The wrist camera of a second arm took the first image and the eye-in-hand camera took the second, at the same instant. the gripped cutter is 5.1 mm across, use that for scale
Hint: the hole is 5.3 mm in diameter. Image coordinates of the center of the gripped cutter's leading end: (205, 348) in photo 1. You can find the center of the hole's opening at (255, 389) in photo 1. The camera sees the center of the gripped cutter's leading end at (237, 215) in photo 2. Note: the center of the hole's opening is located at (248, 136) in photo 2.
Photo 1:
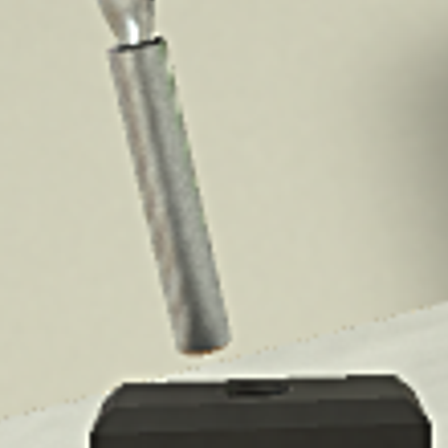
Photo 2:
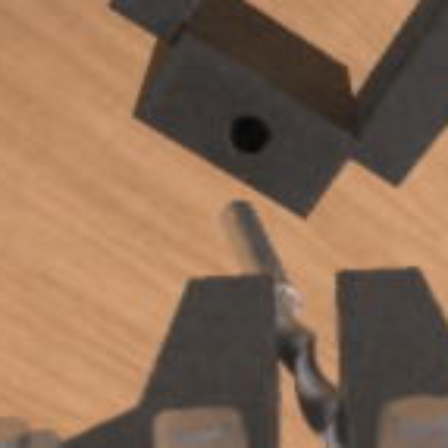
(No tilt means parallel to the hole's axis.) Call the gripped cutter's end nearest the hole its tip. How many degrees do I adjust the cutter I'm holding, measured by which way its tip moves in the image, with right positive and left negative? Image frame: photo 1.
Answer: -10°
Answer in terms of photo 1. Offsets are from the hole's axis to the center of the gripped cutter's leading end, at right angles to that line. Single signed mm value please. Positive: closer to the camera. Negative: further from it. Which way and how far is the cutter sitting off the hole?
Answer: -9.8
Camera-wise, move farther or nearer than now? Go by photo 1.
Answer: Nearer
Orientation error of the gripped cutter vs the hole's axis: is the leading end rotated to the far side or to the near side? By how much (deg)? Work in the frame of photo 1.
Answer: 7 deg to the far side
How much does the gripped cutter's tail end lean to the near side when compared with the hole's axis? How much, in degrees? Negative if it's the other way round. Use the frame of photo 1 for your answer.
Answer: 7
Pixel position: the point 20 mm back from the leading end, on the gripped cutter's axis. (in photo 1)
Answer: (155, 128)
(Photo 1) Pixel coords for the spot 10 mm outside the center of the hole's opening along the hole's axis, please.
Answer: (250, 271)
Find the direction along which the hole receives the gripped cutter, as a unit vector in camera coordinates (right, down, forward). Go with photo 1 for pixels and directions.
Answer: [0.03, 0.96, 0.28]
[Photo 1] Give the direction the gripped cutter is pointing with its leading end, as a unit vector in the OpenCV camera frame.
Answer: [0.19, 0.90, 0.39]
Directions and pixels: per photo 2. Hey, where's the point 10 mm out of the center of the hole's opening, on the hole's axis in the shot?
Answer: (247, 164)
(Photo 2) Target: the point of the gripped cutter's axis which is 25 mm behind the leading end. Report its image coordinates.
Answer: (275, 298)
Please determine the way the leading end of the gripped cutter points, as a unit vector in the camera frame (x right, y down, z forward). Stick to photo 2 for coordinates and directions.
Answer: [-0.25, -0.46, 0.85]
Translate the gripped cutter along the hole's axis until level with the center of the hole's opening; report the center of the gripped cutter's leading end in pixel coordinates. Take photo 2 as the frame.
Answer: (238, 209)
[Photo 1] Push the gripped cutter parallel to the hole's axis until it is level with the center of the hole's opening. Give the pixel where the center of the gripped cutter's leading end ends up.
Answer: (206, 370)
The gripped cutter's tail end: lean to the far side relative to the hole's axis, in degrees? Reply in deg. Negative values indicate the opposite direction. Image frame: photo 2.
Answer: -2
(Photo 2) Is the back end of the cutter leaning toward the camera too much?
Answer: Yes
